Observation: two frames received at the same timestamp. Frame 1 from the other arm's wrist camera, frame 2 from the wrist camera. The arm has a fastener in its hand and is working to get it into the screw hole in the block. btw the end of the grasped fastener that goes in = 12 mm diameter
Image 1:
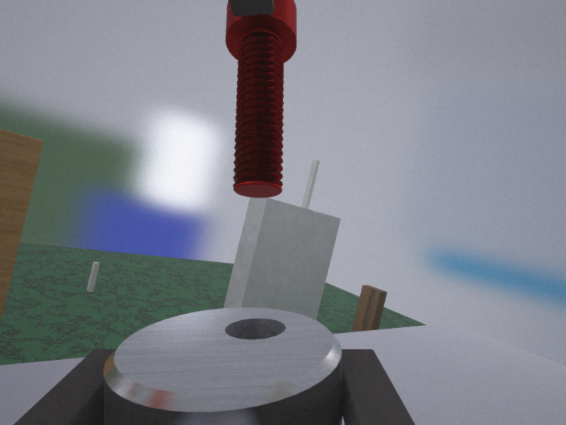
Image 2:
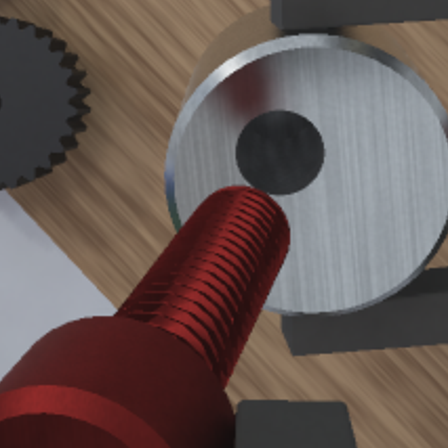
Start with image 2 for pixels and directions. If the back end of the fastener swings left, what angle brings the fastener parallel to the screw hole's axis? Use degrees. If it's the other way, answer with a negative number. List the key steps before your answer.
Leading end at (242, 231)
30 mm back along its center line: (161, 363)
If it were straight, that would be at (234, 370)
The difference has a component of 72.7 px left
At about 11.67 px/mm, that's 72.7 / 11.67 = 6.2 mm
Its back end leans asin(6.2 / 30) = 12° that way, so its leading end points right
Answer: -12

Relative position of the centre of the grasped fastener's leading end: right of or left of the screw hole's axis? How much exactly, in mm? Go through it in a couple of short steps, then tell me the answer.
Leading end at (242, 231), screw hole at (280, 153)
Gap along the axis ≈ 30.2 mm
Pushed straight in, it lands at (247, 150)
Its miss has a component of 32.2 px left
Scale that way ≈ 6.73 px/mm
Offset = 32.2 / 6.73 = 4.8 mm
Answer: left, 4.8 mm

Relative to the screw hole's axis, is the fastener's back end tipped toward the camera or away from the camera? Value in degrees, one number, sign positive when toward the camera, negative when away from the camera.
1

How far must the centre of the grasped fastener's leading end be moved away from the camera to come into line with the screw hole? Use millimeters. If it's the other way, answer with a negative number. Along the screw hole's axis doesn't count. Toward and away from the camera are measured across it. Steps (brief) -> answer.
Image 2: leading end at (242, 231), screw hole at (280, 153)
Image 1: leading end at (257, 191), screw hole at (255, 327)
Let g be the gap along the axis, d the offset away from image 2's camera, and s the offset to the right in image 2
s ≈ -4.8 mm
In image 2 it looks 8.9 mm out along the axis: 0.31 g + 0.95 d + 0.05 s = 8.9
In image 1 it looks 30.1 mm out along the axis: 0.94 g + 0.04 d - 0.32 s = 30.1
Solving: g = 30.4 mm, d = -0.3 mm
Answer: 0.3

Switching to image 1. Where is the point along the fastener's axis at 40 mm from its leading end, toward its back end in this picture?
(261, 44)

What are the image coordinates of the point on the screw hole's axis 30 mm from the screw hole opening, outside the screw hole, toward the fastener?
(253, 191)

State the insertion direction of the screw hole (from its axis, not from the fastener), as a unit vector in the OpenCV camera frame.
[0.01, 1.00, 0.00]

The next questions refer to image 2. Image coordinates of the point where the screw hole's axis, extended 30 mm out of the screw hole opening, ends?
(283, 233)

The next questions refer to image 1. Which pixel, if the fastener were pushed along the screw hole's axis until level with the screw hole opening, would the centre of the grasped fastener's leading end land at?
(259, 320)
